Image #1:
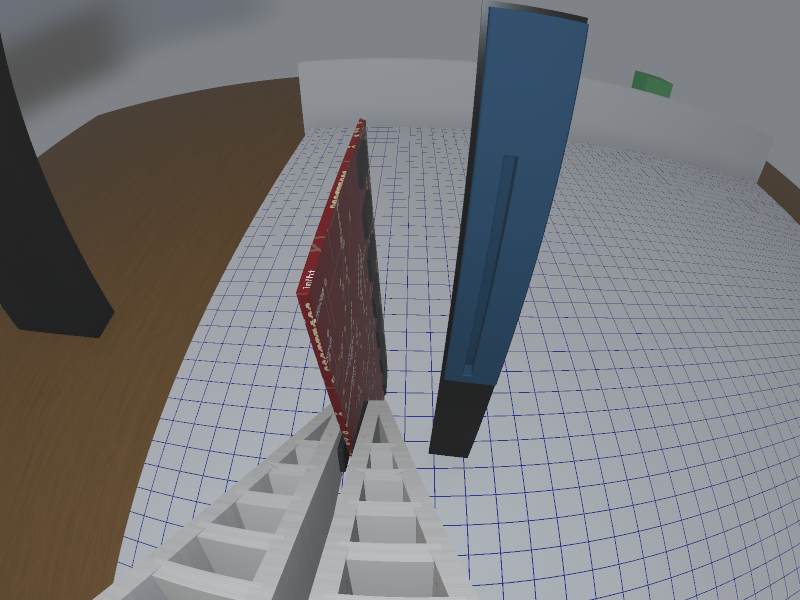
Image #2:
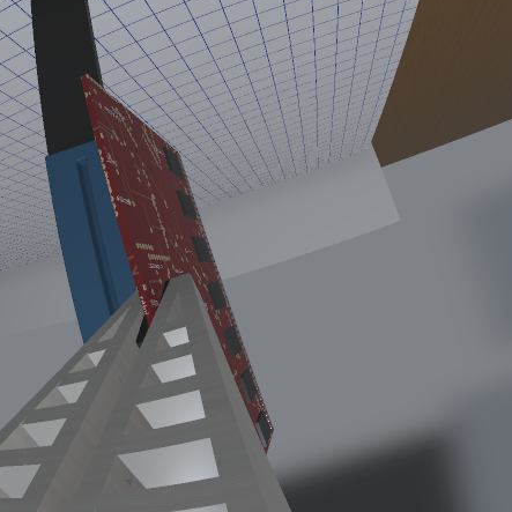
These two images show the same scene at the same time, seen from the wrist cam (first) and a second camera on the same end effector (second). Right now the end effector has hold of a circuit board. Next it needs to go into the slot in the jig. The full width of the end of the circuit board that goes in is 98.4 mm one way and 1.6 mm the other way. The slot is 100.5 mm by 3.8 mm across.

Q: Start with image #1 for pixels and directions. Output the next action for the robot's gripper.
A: Swing the circuit board's tail end 7.8° left, pivoting on its leading end. Twist it 2.4° clockwise, as seen from its tail end. Move the circuit board 38.3 mm right and 7.2 mm away from the camera. Then push it straight in.
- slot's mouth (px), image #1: [485, 292]
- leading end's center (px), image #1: [375, 263]
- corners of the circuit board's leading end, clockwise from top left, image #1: [360, 127], [366, 127], [386, 352], [382, 352]
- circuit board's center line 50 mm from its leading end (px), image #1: [361, 394]
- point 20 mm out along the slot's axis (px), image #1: [485, 336]
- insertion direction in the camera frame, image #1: [0.15, -0.70, 0.70]
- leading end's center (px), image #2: [223, 291]
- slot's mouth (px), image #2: [109, 293]
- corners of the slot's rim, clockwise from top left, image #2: [76, 162], [85, 159], [154, 430], [144, 432]
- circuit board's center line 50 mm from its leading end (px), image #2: [176, 302]
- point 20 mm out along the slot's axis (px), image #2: [88, 293]
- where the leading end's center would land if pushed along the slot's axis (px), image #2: [223, 291]
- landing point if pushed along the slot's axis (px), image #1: [377, 258]

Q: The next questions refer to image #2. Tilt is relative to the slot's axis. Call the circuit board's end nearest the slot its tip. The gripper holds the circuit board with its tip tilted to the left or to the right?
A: The tip is tilted to the right.
